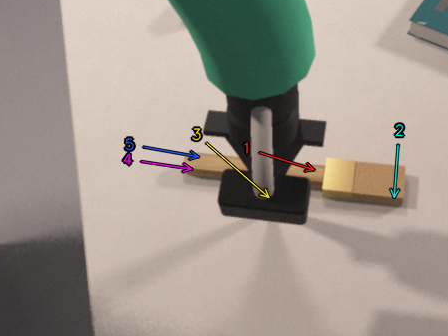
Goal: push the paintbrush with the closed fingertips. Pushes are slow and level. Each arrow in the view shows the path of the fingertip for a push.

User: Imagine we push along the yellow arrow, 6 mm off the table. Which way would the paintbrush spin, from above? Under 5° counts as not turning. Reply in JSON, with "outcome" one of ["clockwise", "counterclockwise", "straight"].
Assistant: {"outcome": "counterclockwise"}
